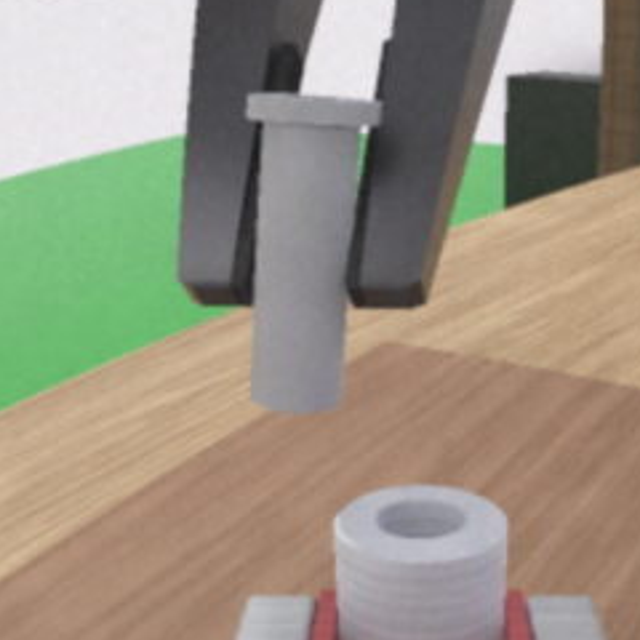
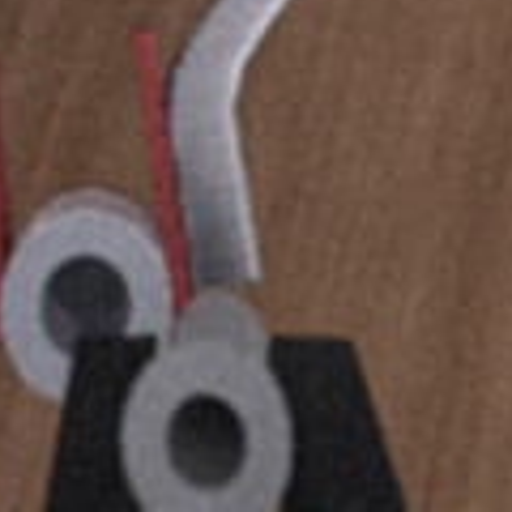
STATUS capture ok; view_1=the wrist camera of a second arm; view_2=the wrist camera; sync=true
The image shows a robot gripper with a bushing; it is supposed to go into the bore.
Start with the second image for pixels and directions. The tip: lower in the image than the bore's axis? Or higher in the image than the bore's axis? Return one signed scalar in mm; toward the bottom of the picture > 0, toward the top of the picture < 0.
1
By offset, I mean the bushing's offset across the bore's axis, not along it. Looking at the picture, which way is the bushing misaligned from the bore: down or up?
Down
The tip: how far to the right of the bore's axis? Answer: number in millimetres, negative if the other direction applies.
12
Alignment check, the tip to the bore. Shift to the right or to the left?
left
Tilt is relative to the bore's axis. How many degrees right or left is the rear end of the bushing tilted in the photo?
6° left.
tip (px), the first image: [295, 397]
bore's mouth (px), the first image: [420, 518]
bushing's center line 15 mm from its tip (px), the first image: [304, 241]
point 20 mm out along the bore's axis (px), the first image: [420, 313]
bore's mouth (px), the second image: [85, 307]
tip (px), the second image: [219, 349]
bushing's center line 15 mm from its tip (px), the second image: [213, 392]
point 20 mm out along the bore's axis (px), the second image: [78, 352]
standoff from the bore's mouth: 11 mm
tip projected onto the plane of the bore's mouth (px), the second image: [212, 323]
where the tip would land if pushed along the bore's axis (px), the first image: [301, 505]
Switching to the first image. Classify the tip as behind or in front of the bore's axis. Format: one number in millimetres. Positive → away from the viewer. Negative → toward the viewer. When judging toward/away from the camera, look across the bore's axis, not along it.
4
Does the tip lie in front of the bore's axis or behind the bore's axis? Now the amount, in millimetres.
4 mm behind
